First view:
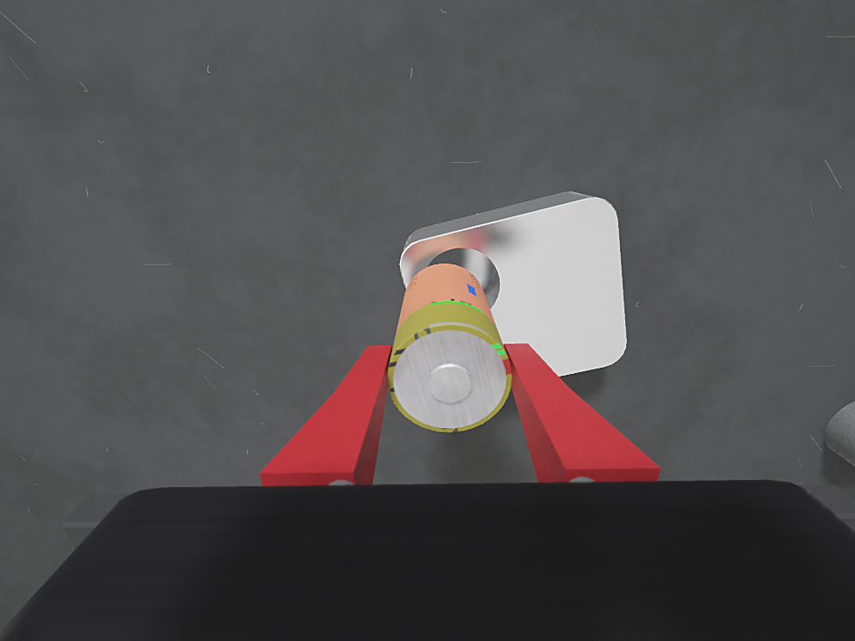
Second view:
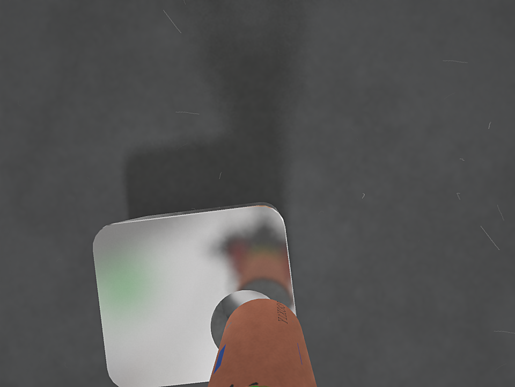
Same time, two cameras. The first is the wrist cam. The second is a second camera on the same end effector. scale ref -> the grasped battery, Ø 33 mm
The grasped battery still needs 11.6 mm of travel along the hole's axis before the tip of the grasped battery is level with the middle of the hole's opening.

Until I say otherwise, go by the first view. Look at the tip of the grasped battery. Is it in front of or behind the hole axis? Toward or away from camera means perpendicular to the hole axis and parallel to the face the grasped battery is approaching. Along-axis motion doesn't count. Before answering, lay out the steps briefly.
The first view: tip at (444, 302), hole at (460, 286)
The second view: tip at (263, 337), hole at (246, 326)
Let g be the gap along the axis, d the offset away from the first view's camera, and s the offset to the right in the first view
s ≈ -7.8 mm
In the first view it looks 5.0 mm out along the axis: 0.31 g + 0.95 d + 0.07 s = 5.0
In the second view it looks 3.0 mm out along the axis: 0.51 g - 0.85 d + 0.14 s = 3.0
Solving: g = 11.5 mm, d = 2.1 mm
Answer: behind
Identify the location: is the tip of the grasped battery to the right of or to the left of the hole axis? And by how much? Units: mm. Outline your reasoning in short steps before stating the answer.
Tip at (444, 302), hole at (460, 286)
Gap along the axis ≈ 11.6 mm
Pushed straight in, it lands at (443, 293)
Its miss has a component of 17.9 px to the left
Scale that way ≈ 2.3 px/mm
Offset = 17.9 / 2.3 = 7.8 mm
Answer: left, 7.8 mm
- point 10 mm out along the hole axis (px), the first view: (462, 294)
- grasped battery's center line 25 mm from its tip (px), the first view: (445, 327)
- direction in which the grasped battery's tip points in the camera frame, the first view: [0.00, -0.37, 0.93]
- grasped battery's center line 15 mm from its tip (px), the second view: (262, 364)
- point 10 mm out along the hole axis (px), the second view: (244, 340)
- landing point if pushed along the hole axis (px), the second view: (263, 321)
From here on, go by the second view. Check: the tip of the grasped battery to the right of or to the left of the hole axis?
right
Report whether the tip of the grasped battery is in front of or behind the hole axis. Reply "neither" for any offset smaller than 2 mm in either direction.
in front
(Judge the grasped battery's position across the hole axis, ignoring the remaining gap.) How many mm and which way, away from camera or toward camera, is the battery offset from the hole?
2.8 mm toward the camera.
